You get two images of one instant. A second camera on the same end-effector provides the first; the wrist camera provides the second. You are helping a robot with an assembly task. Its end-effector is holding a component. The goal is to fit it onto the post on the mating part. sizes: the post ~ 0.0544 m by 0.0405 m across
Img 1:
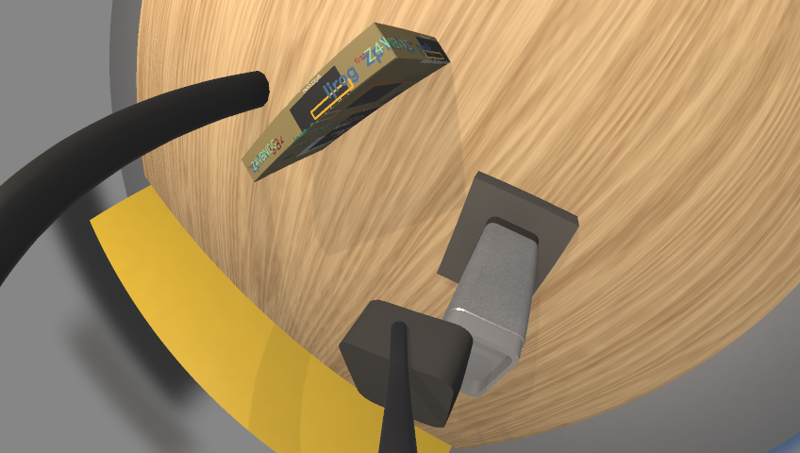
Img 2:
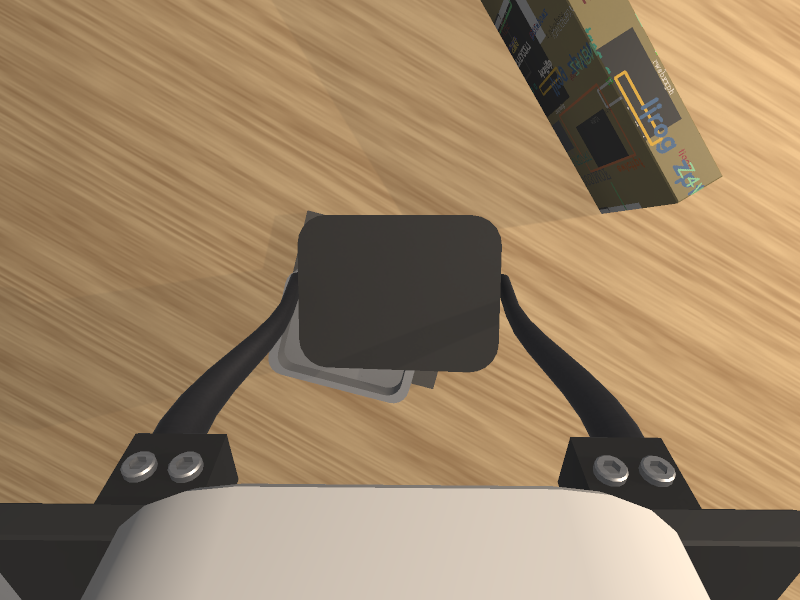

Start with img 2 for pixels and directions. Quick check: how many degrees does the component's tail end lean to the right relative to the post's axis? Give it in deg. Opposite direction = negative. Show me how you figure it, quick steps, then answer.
Leading end at (404, 286)
20 mm back along its center line: (398, 292)
If it were straight, that would be at (403, 293)
The difference has a component of 5.4 px to the left
At about 3.35 px/mm, that's 5.4 / 3.35 = 1.6 mm
Its tail end leans asin(1.6 / 20) = 5° that way, so its leading end points to the right
Answer: -5
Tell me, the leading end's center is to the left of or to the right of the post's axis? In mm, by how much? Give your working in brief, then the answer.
Leading end at (404, 286), post at (347, 337)
Gap along the axis ≈ 13.3 mm
Pushed straight on, it lands at (405, 283)
Its miss has a component of 57.7 px to the right
Scale that way ≈ 2.7 px/mm
Offset = 57.7 / 2.7 = 21.4 mm
Answer: right, 21.4 mm
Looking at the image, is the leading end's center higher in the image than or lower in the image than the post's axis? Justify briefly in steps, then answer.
Leading end at (404, 286), post at (347, 337)
Gap along the axis ≈ 13.3 mm
Pushed straight on, it lands at (405, 283)
Its miss has a component of 54.5 px toward the top of the picture
Scale that way ≈ 2.68 px/mm
Offset = 54.5 / 2.68 = 20.3 mm
Answer: higher
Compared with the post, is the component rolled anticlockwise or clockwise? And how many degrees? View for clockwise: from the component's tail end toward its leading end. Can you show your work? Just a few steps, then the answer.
Across its leading end, its midline runs from (403, 352) to (405, 218)
Matched to the post, that would run from (387, 350) to (421, 220)
So it's rolled about 14° anticlockwise
Answer: anticlockwise, 14°
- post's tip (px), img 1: (464, 366)
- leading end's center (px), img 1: (418, 351)
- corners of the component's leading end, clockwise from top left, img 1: (365, 294), (476, 329), (459, 392), (381, 363)
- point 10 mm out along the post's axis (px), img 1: (458, 382)
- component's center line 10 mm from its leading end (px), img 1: (409, 369)
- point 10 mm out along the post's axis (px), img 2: (343, 343)
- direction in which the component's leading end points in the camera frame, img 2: [0.10, -0.12, 0.99]
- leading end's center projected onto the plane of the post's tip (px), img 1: (429, 330)
